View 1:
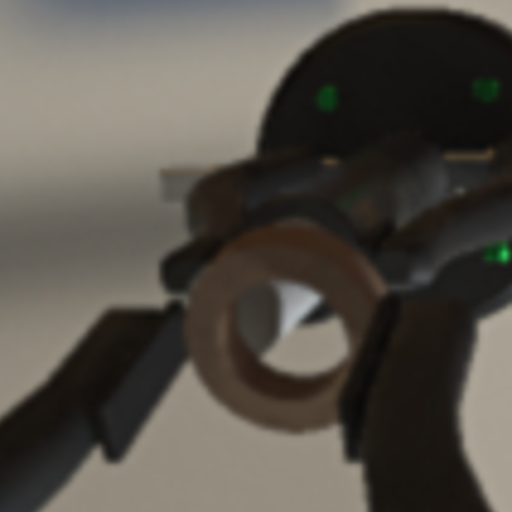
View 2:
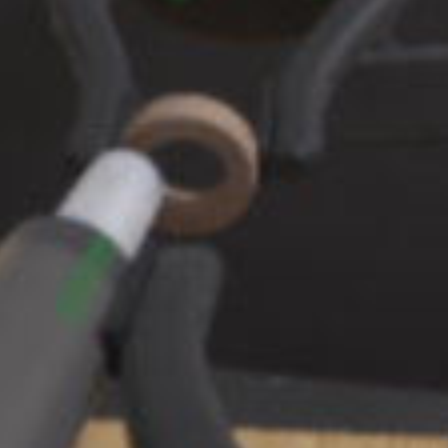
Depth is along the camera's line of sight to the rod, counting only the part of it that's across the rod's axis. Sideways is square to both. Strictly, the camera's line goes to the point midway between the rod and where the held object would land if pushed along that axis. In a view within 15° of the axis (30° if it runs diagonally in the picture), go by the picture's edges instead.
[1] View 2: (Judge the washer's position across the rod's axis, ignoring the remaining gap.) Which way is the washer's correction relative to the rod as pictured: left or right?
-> Left
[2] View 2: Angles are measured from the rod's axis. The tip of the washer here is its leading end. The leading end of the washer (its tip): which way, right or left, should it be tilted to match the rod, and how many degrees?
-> Left, 8°
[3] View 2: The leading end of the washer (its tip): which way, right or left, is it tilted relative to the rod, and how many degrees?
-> Right, 8°
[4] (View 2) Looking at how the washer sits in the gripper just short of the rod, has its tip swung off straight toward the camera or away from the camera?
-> Its tip has swung 9° away from the camera.
